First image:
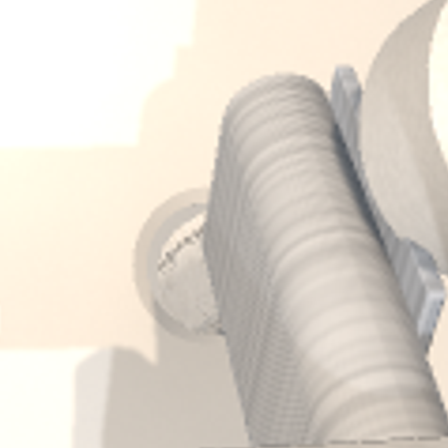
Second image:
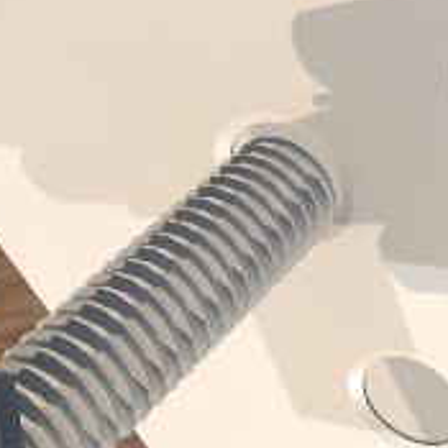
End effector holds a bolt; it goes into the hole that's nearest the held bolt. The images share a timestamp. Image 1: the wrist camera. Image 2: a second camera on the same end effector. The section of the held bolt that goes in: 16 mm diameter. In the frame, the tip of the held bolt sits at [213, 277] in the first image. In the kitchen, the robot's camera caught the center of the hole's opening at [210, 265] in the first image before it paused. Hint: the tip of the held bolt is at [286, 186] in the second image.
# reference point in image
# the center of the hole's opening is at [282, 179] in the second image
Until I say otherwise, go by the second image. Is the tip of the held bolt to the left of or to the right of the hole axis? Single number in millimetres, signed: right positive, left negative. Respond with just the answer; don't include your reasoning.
+1.0
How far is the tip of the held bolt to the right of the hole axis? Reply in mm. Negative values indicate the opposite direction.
+1.0
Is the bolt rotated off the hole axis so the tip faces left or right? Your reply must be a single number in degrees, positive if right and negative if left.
+4
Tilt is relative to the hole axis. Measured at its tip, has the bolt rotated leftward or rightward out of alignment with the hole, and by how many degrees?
Rightward, 4°
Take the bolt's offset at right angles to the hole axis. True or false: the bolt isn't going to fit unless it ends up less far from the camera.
False
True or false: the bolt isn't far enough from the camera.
True
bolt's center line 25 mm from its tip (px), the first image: [273, 249]
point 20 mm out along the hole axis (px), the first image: [247, 251]
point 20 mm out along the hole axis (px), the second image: [210, 264]
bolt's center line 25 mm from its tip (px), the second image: [179, 288]
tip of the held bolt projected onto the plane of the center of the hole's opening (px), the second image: [293, 179]
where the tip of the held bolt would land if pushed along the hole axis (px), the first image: [210, 278]
